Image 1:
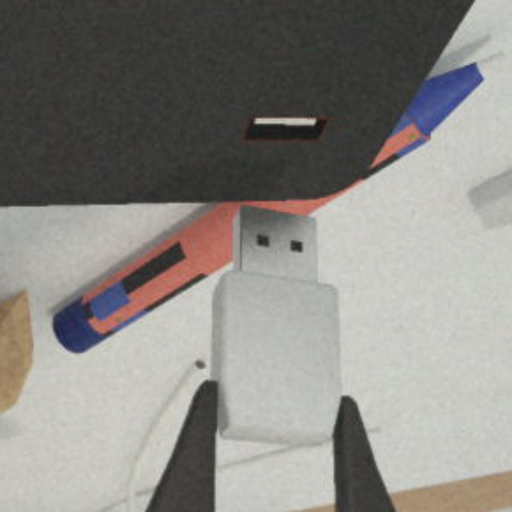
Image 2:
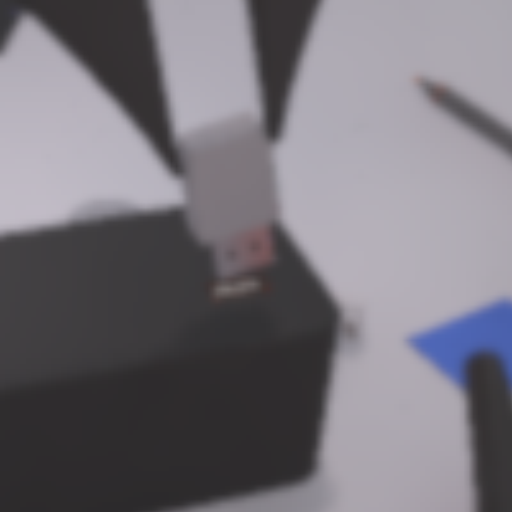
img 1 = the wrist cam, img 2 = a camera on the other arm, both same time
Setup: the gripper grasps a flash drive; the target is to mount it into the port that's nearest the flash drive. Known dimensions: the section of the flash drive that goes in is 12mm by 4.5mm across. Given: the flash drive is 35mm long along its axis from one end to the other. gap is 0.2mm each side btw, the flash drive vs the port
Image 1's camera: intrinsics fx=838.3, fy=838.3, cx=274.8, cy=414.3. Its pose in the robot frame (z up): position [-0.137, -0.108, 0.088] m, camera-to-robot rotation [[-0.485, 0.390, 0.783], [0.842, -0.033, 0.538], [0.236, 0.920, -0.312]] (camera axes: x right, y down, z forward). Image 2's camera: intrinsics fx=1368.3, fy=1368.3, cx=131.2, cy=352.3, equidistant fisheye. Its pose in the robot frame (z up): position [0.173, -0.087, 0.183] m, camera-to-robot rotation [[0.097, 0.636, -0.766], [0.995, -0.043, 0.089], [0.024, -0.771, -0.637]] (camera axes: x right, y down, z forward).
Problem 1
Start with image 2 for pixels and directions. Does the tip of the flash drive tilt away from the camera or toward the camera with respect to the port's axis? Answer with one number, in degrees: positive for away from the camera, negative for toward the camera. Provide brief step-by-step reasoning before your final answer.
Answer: If it were straight, the flash drive would be seen about 54° from end-on
It's seen about 46° from end-on
Its tail end leans 54 - 46 = 8° toward the camera, so its tip points away from the camera
=> 8
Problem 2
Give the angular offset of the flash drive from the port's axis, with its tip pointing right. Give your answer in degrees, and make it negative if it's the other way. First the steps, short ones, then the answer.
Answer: Tip at (242, 264)
30 mm back along its center line: (224, 150)
If it were straight, that would be at (253, 137)
The difference has a component of 27.9 px left
At about 5.25 px/mm, that's 27.9 / 5.25 = 5.3 mm
Its tail end leans asin(5.3 / 30) = 10° that way, so its tip points right
=> 10
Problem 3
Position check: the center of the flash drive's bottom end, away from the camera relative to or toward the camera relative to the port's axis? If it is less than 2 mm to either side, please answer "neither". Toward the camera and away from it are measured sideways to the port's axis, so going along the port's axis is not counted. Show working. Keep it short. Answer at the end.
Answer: Image 2: tip at (242, 264), port at (237, 287)
Image 1: tip at (275, 218), port at (285, 129)
Let g be the gap along the axis, d the offset away from image 2's camera, and s the offset to the right in image 2
s ≈ 0.5 mm
In image 2 it looks 4.8 mm out along the axis: 0.8 g + 0.6 d = 4.8
In image 1 it looks 11.7 mm out along the axis: 0.81 g - 0.35 d + 0.47 s = 11.7
Solving: g = 11.2 mm, d = -6.9 mm
=> toward
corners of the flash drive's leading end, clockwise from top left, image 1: (241, 203), (317, 216), (307, 231), (233, 219)
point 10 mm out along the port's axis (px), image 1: (301, 185)
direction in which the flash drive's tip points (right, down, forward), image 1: [0.00, -0.94, 0.33]
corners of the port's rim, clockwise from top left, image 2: (206, 285), (260, 276), (269, 289), (214, 298)
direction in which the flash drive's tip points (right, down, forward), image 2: [0.17, 0.67, 0.72]
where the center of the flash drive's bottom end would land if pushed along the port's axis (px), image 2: (238, 307)
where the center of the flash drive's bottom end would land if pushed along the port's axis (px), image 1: (258, 157)
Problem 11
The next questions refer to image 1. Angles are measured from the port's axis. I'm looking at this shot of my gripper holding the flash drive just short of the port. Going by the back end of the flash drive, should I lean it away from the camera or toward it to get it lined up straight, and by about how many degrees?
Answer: Away from the camera, 3°
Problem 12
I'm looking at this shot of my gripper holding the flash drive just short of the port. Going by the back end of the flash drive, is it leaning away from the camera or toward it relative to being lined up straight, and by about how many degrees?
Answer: Toward the camera, 3°
